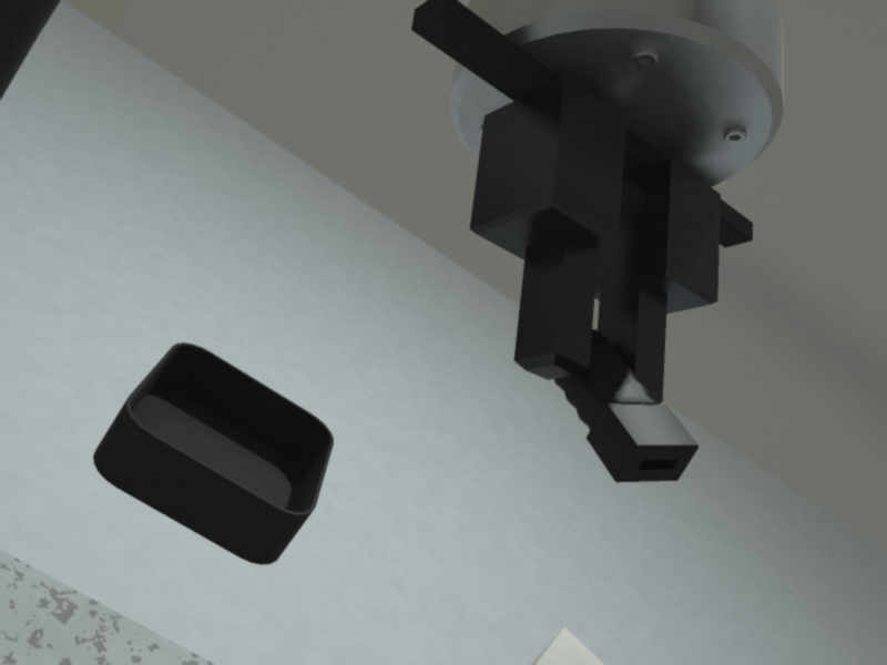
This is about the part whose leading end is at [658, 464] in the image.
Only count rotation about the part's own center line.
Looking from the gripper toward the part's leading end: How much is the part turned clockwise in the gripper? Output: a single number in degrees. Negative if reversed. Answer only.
19
